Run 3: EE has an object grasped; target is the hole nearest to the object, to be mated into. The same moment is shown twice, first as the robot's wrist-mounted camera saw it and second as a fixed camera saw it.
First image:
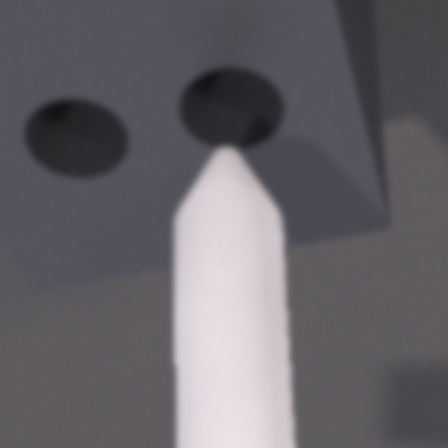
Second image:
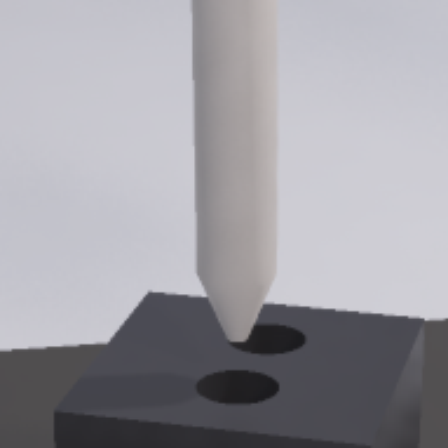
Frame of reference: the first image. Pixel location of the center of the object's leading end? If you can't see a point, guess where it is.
(226, 158)

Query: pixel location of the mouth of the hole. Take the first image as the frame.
(231, 109)

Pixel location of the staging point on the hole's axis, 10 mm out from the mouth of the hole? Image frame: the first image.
(232, 180)

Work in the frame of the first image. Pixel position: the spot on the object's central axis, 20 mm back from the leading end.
(231, 309)

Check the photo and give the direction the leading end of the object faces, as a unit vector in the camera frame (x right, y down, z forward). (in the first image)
[-0.06, -0.85, 0.53]

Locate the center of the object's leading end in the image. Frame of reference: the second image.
(237, 338)

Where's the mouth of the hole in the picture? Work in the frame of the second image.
(237, 387)

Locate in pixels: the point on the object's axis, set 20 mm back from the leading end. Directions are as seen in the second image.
(236, 191)

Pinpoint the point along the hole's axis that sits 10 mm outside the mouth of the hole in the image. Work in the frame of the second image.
(238, 315)

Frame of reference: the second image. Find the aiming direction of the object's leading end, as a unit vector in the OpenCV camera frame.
[-0.01, 0.91, 0.42]

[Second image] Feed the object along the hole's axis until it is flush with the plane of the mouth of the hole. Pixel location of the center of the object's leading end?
(237, 384)

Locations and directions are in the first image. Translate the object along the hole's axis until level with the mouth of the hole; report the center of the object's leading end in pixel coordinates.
(226, 112)

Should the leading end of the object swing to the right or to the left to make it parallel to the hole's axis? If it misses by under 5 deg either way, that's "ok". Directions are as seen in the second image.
ok

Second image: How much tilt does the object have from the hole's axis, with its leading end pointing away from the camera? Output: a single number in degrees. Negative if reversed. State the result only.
1
